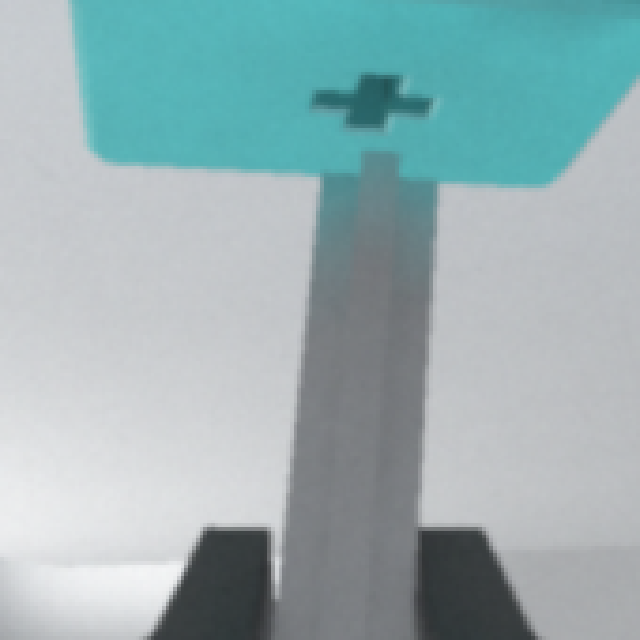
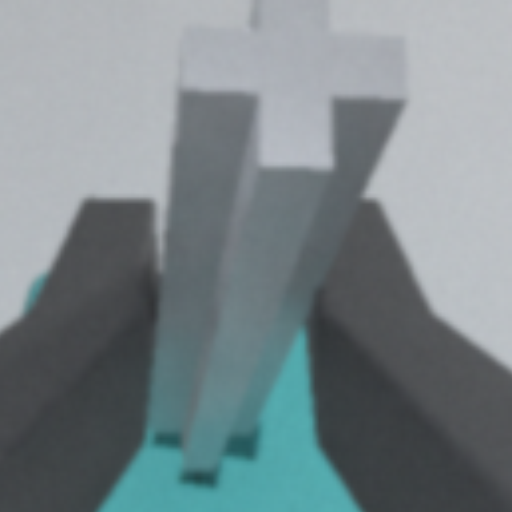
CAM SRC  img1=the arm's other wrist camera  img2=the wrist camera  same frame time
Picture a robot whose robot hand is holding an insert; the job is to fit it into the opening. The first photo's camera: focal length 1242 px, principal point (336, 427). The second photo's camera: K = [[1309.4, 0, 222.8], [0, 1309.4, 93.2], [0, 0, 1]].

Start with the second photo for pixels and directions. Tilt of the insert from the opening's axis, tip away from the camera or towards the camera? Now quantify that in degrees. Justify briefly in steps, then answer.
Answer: If it were straight, the insert would be seen about 24° from end-on
It's seen about 12° from end-on
Its rear end leans 24 - 12 = 12° towards the camera, so its tip points away from the camera
Final answer: Away, 12 degrees
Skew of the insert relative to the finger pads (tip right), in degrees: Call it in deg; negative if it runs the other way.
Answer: -4
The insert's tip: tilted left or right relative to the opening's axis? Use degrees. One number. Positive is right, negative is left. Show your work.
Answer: Tip at (199, 416)
50 mm back along its center line: (232, 292)
If it were straight, that would be at (187, 179)
The difference has a component of 39.3 px right
At about 11.52 px/mm, that's 39.3 / 11.52 = 3.4 mm
Its rear end leans asin(3.4 / 50) = 4° that way, so its tip points left
Final answer: -4
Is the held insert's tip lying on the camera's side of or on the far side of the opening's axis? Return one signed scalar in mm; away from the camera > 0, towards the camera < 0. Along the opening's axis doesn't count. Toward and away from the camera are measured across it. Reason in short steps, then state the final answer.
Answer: The second photo: tip at (199, 416), opening at (205, 434)
The first photo: tip at (379, 186), opening at (374, 105)
Let g be the gap along the axis, d the offset away from the second photo's camera, and s the offset to the right in the second photo
s ≈ -0.6 mm
In the second photo it looks 2.1 mm out along the axis: 0.4 g + 0.92 d = 2.1
In the first photo it looks 8.4 mm out along the axis: 0.89 g + 0.45 d + 0.02 s = 8.4
Solving: g = 10.6 mm, d = -2.3 mm
Final answer: -2.3
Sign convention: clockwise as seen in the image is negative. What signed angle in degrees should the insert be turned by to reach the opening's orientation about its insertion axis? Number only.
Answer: -9
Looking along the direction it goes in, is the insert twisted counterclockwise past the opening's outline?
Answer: Yes.
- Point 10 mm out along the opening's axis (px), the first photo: (374, 190)
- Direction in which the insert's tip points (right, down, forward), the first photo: [0.08, -0.91, 0.41]
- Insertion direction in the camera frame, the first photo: [0.00, -0.98, 0.21]
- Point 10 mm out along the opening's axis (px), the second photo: (203, 400)
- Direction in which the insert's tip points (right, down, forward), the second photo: [-0.07, 0.43, 0.90]
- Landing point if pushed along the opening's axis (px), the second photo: (201, 451)
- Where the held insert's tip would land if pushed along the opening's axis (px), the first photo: (378, 95)
